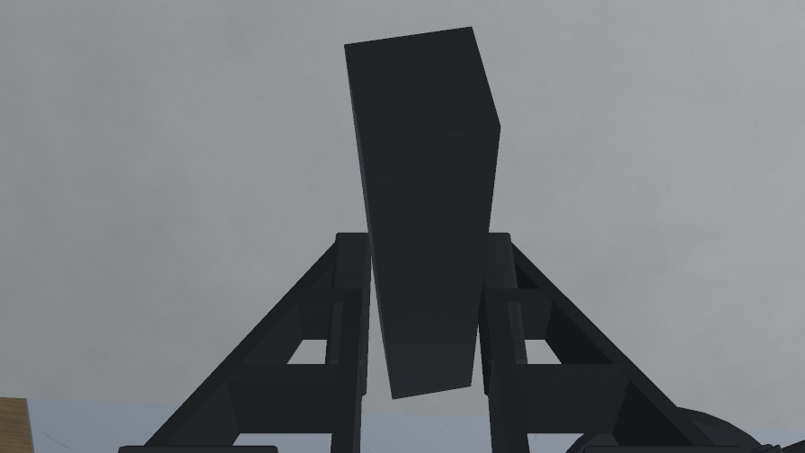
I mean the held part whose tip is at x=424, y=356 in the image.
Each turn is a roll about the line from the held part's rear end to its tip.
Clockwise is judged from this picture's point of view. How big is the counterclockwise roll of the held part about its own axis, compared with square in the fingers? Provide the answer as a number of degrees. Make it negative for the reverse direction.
9
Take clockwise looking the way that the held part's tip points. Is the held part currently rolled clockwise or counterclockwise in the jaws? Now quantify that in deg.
Counterclockwise, 9 degrees
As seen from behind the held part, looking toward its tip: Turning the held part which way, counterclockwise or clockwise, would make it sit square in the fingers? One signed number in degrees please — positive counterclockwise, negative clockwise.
-9
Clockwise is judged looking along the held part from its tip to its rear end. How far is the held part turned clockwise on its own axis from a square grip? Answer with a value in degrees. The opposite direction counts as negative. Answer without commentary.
9
